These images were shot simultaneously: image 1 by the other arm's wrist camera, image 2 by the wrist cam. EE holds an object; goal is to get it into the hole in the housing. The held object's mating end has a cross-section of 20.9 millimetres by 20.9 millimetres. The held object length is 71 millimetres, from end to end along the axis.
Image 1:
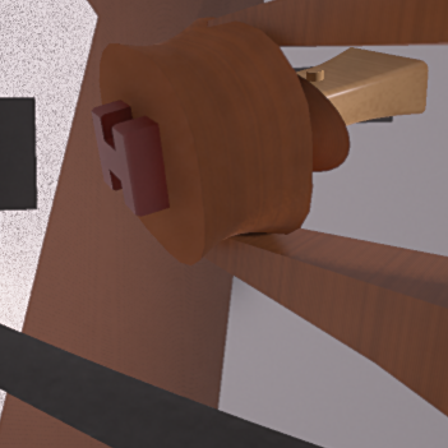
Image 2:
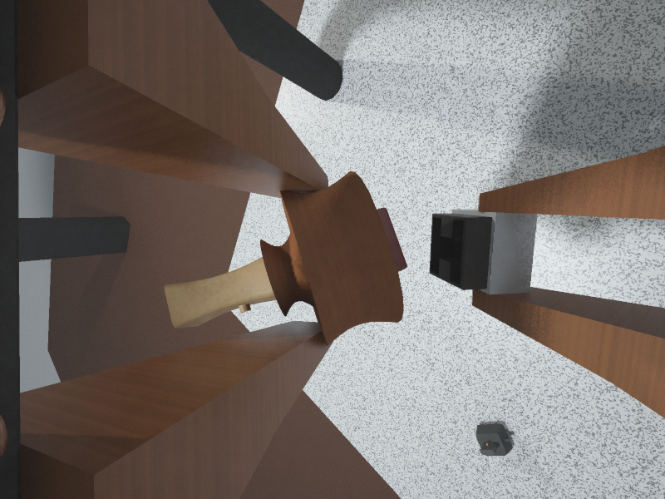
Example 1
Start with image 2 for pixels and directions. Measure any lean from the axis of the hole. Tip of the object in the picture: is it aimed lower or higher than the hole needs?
higher

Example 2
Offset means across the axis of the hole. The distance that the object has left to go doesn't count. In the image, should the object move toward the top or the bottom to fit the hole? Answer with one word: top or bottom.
bottom

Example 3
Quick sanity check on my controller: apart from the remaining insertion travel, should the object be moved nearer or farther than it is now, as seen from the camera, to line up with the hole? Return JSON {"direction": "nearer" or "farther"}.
{"direction": "nearer"}

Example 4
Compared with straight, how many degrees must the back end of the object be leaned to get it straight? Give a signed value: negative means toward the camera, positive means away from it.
-2.2°

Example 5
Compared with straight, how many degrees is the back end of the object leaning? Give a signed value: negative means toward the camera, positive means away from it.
+2.2°
